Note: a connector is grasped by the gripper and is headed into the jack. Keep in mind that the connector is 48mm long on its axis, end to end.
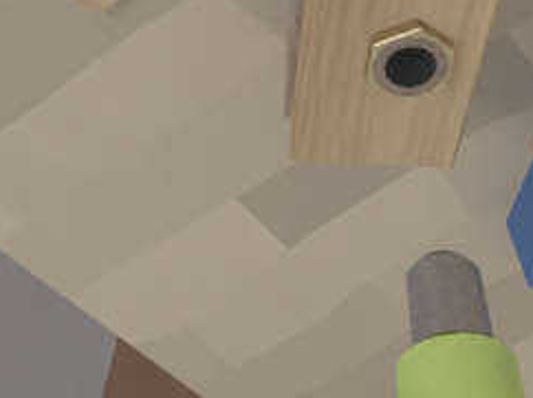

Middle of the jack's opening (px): (410, 67)
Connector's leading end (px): (441, 266)
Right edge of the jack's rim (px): (436, 62)
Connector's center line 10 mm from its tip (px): (452, 337)
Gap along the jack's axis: 46.3 mm
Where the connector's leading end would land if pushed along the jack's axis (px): (400, 61)
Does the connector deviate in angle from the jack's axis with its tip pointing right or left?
Right
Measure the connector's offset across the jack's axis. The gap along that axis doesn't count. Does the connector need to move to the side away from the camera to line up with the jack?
Yes
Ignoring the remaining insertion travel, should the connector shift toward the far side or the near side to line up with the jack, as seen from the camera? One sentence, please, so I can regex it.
It should shift toward the far side.
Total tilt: 3°
